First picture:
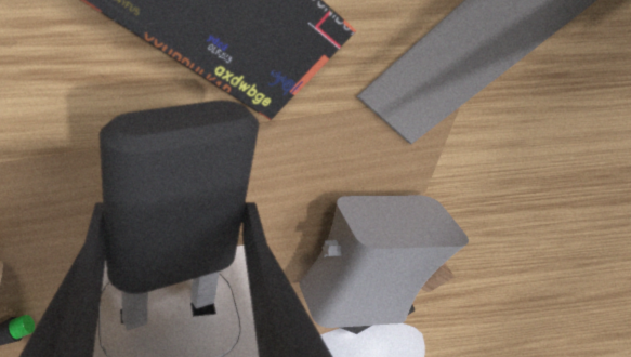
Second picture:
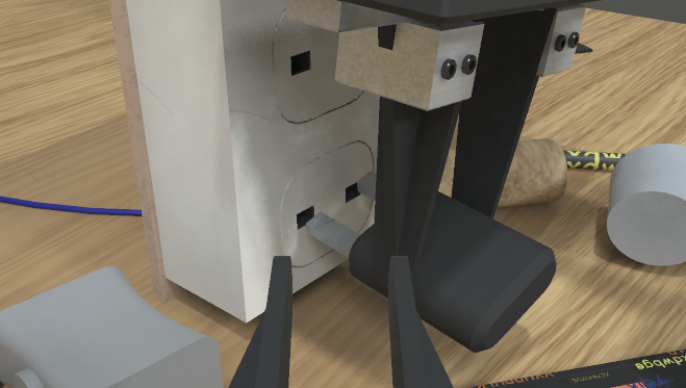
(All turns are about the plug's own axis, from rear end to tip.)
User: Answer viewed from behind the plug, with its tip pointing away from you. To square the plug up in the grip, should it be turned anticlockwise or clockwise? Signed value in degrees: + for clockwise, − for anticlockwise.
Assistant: +23
